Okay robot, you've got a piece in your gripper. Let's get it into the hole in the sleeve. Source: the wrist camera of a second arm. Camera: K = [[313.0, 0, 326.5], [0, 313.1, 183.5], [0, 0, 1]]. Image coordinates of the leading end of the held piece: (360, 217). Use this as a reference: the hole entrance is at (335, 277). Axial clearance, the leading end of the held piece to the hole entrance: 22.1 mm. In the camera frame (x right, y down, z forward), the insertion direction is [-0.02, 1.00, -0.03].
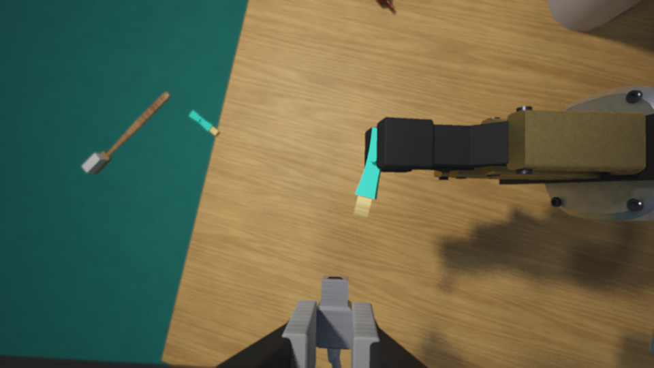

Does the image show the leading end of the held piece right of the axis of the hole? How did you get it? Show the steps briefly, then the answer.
Tip at (360, 217), hole at (335, 277)
Gap along the axis ≈ 22.1 mm
Pushed straight in, it lands at (359, 274)
Its miss has a component of 24.4 px right
Scale that way ≈ 2.67 px/mm
Offset = 24.4 / 2.67 = 9.1 mm
So: yes

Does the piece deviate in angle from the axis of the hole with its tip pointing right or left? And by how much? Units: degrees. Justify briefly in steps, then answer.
Tip at (360, 217)
20 mm back along its center line: (373, 167)
If it were straight, that would be at (361, 165)
The difference has a component of 12.4 px right
At about 2.6 px/mm, that's 12.4 / 2.6 = 4.8 mm
Its rear end leans asin(4.8 / 20) = 14° that way, so its tip points left
So: left, 14°

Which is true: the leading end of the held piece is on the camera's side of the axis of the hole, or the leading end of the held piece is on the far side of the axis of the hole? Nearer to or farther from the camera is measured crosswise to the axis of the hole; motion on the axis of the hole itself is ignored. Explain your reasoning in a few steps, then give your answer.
Tip at (360, 217), hole at (335, 277)
Gap along the axis ≈ 22.1 mm
Pushed straight in, it lands at (359, 274)
Its miss has a component of 3.8 px away from the camera
Scale that way ≈ 0.7 px/mm
Offset = 3.8 / 0.7 = 5.4 mm
So: far side
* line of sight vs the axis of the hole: 75°
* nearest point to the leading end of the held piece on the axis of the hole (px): (336, 217)
